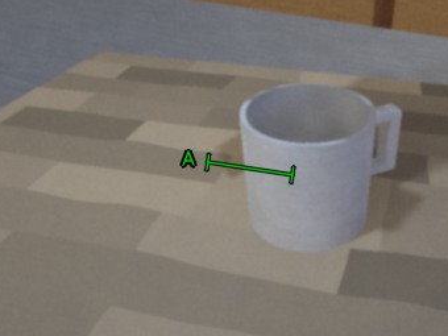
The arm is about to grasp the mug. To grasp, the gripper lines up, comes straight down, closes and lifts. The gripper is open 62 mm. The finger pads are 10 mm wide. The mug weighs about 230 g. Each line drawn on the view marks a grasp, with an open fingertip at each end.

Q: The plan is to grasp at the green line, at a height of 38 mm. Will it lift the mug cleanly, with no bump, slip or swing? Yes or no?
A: Yes
